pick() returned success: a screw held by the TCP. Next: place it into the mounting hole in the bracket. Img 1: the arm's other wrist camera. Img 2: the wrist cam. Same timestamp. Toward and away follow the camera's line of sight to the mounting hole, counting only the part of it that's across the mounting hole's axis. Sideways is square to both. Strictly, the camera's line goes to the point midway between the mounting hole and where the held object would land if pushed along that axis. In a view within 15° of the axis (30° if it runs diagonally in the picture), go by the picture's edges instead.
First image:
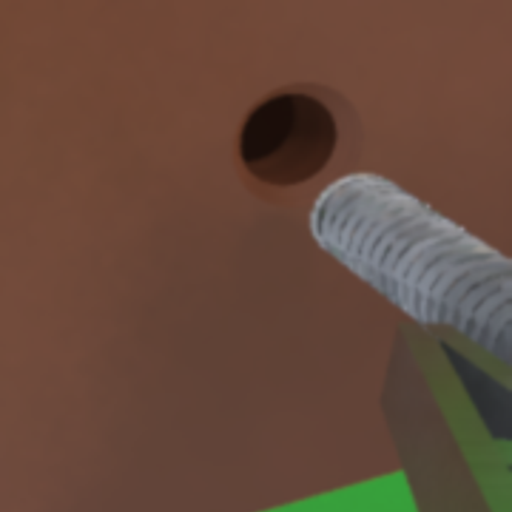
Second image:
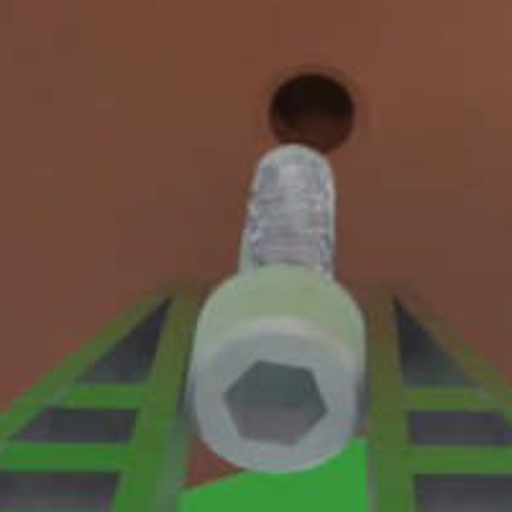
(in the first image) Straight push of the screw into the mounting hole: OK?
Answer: No. Swing the screw's rear end 4° up in the image and 2° towards the camera, pivoting on its leading end. Shift the screw 2.1 mm up in the image. Then slide it straight in.
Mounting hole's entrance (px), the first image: [297, 145]
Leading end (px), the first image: [353, 213]
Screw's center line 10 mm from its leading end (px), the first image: [468, 295]
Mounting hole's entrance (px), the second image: [311, 120]
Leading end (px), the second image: [293, 180]
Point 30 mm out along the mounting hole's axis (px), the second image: [297, 314]
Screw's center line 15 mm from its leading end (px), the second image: [284, 299]
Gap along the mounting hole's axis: 8.1 mm
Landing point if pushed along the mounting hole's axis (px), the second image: [297, 141]
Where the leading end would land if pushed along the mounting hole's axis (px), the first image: [279, 169]
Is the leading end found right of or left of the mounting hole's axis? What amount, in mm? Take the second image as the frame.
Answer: 0.9 mm left
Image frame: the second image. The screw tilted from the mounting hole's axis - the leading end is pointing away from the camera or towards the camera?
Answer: Towards
